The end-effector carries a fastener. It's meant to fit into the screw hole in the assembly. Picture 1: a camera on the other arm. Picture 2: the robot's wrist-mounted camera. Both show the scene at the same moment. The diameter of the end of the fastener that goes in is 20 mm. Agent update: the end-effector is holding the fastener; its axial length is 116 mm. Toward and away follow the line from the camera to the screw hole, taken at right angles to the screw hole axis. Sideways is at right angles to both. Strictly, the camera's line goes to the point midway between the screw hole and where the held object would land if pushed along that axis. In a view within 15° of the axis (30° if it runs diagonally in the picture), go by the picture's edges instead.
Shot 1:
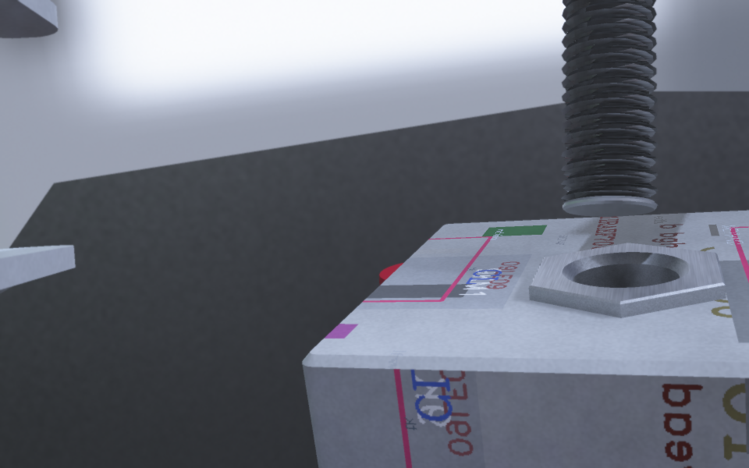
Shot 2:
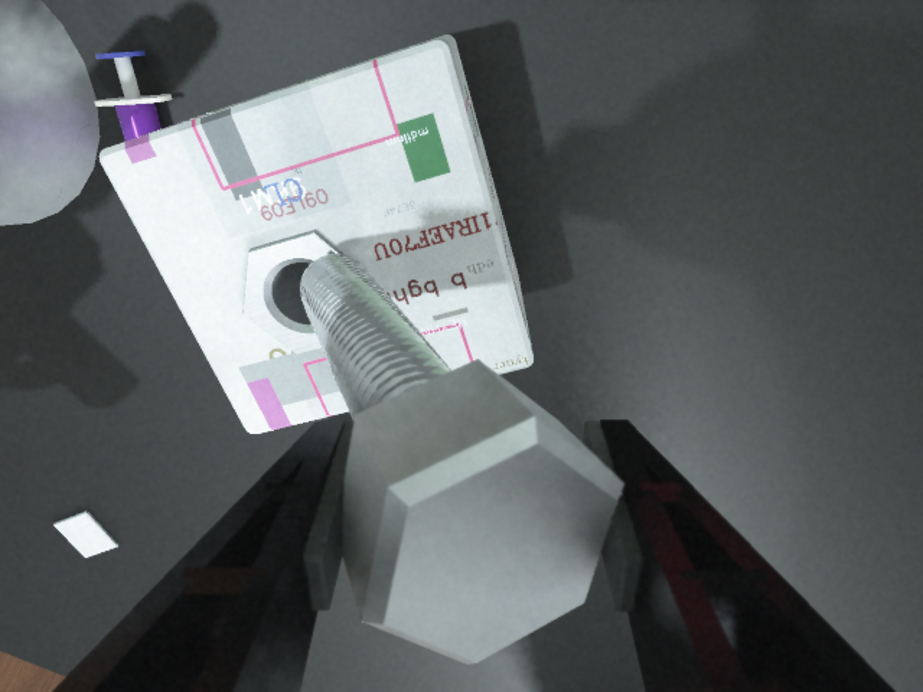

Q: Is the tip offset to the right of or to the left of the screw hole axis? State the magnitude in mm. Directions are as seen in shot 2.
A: Right, 6 mm
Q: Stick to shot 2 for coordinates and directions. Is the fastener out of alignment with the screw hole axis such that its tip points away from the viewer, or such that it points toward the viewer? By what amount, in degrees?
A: Away, 15°
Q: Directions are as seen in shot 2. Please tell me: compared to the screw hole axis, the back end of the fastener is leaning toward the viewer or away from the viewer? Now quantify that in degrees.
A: Toward, 15°
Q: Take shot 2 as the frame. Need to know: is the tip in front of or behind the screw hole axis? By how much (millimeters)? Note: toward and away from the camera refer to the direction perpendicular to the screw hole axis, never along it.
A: In front, 12 mm
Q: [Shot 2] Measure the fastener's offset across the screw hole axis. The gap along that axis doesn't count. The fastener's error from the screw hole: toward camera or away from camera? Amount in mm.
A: Toward camera, 12 mm.
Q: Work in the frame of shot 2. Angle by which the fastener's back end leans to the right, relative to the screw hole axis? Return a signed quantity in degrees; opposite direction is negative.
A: 15
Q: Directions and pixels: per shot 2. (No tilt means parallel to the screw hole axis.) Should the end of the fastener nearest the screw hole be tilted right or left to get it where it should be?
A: right
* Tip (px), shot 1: (608, 210)
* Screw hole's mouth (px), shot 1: (624, 268)
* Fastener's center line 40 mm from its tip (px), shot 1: (608, 30)
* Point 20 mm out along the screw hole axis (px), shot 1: (619, 169)
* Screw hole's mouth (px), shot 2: (303, 296)
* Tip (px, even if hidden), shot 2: (335, 287)
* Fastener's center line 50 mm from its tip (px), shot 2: (376, 353)
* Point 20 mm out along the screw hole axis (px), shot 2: (286, 325)
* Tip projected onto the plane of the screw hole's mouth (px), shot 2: (341, 275)
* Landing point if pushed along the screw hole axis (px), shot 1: (611, 251)
